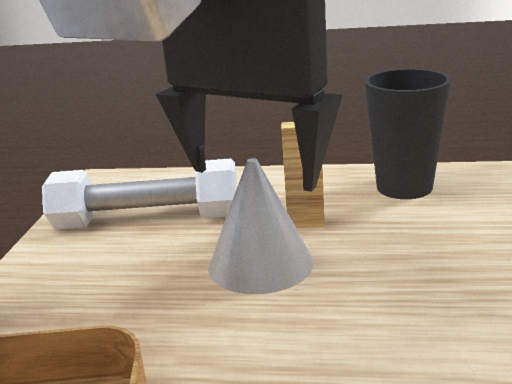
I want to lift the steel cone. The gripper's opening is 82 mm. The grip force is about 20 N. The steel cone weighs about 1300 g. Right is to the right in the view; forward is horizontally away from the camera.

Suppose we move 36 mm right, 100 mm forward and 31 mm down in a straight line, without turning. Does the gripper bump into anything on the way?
No.
